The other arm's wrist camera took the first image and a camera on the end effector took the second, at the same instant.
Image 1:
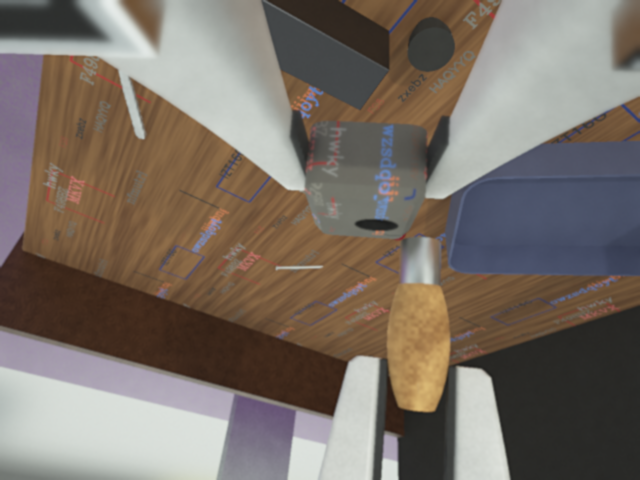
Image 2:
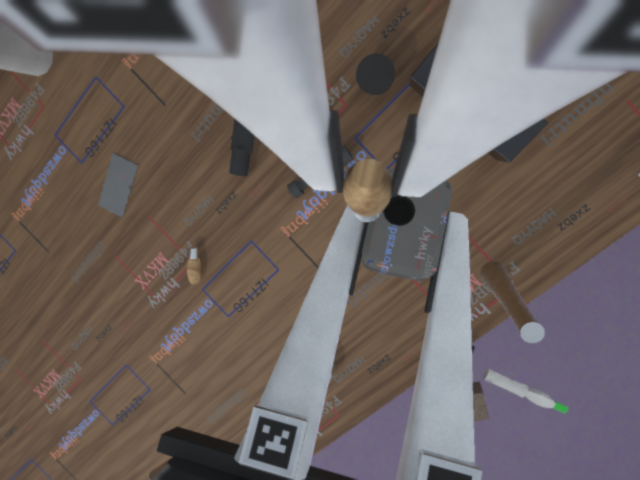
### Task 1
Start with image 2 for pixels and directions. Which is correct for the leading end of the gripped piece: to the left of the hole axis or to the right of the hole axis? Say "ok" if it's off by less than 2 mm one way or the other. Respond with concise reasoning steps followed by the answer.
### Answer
Tip at [367, 208], hole at [399, 210]
Gap along the axis ≈ 4.1 mm
Pushed straight in, it lands at [367, 211]
Its miss has a component of 32.0 px left
Scale that way ≈ 3.0 px/mm
Offset = 32.0 / 3.0 = 10.7 mm
Answer: Left
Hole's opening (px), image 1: [376, 225]
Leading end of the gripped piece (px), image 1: [420, 241]
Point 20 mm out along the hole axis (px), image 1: [371, 307]
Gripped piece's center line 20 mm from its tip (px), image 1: [418, 329]
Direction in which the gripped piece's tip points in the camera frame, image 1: [0.08, -0.97, 0.24]
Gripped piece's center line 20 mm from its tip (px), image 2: [367, 192]
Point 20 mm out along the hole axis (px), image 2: [405, 194]
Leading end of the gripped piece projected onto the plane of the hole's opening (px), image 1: [420, 225]
